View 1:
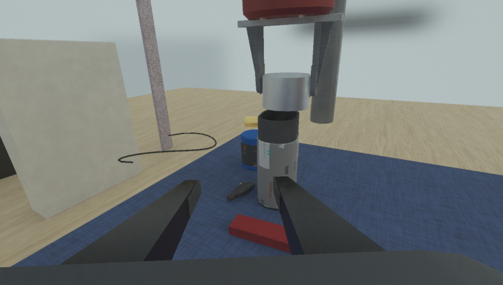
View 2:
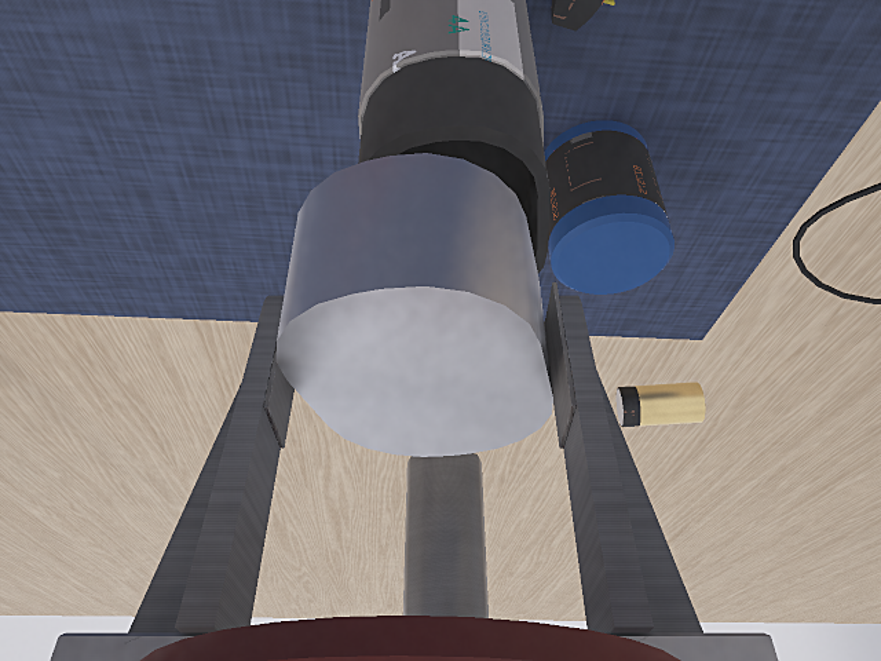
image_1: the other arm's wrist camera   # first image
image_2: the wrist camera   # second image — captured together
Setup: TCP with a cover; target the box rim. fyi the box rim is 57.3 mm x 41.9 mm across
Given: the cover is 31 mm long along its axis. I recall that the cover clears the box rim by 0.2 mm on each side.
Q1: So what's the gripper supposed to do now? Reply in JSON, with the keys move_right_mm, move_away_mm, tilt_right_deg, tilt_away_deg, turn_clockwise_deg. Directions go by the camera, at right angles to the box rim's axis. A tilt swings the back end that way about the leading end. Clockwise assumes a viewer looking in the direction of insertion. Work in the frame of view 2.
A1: {"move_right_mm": 7.2, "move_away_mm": 0.7, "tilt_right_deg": 0, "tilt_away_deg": 0, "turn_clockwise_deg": 8}

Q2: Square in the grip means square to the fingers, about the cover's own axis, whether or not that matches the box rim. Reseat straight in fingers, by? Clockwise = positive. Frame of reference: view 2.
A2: +14°
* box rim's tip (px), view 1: (279, 114)
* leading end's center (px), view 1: (285, 104)
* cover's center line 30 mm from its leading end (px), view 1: (286, 75)
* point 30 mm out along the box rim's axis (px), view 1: (279, 86)
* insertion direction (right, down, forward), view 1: [0.02, 0.93, 0.36]
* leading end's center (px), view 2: (425, 267)
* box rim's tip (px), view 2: (456, 230)
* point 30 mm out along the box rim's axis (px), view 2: (459, 338)
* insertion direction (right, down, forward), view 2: [-0.01, -0.82, 0.57]
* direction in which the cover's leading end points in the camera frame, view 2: [-0.01, -0.82, 0.57]
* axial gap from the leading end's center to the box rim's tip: 11.7 mm
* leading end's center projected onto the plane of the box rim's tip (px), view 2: (425, 228)
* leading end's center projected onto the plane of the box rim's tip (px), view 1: (285, 115)

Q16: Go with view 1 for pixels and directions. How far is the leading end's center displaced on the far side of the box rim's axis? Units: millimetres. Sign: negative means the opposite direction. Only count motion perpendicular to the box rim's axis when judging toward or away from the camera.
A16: -2.6

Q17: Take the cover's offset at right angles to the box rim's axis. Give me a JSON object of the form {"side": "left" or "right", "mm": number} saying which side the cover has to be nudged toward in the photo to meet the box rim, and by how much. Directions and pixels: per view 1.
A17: {"side": "left", "mm": 6.7}

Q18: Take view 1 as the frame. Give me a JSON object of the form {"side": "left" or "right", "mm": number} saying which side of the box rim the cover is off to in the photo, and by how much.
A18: {"side": "right", "mm": 6.7}
